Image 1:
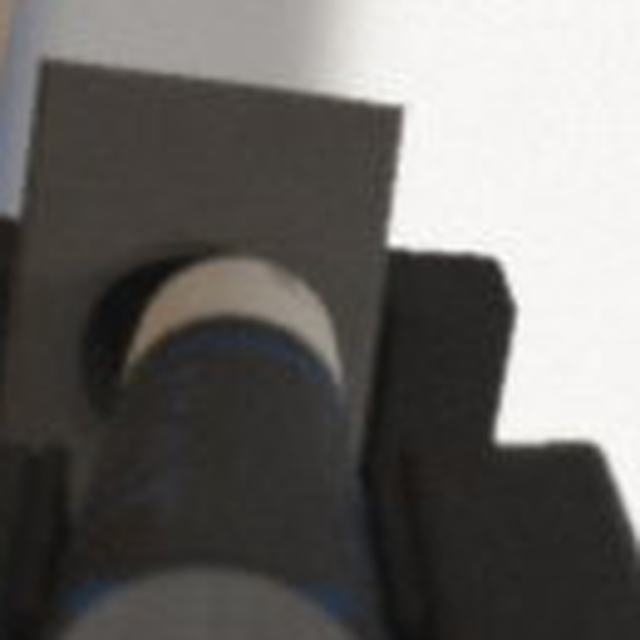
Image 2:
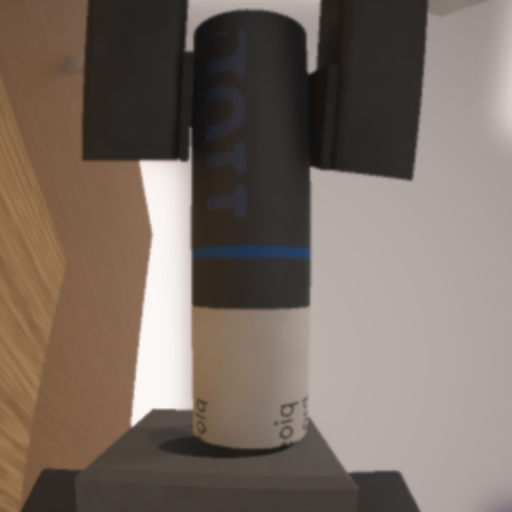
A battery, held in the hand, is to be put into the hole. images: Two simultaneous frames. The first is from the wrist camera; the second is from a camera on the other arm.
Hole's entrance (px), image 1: [182, 363]
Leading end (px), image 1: [235, 353]
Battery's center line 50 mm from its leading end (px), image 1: [218, 588]
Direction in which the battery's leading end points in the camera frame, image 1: [0.01, -0.13, 0.99]
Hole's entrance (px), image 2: [219, 438]
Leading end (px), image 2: [250, 430]
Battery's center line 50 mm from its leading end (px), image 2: [250, 116]
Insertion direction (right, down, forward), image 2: [-0.03, 1.00, 0.07]
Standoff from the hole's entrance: 1.0 mm
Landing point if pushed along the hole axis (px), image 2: [250, 436]
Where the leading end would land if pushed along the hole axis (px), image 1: [235, 351]

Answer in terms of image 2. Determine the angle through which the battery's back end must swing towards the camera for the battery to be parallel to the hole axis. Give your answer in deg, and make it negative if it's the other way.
-6.0

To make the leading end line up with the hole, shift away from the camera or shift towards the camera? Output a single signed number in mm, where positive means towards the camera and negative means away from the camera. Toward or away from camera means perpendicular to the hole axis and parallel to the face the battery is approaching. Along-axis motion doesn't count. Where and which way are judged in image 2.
+1.7

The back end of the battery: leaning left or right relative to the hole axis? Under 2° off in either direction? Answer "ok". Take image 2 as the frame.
ok
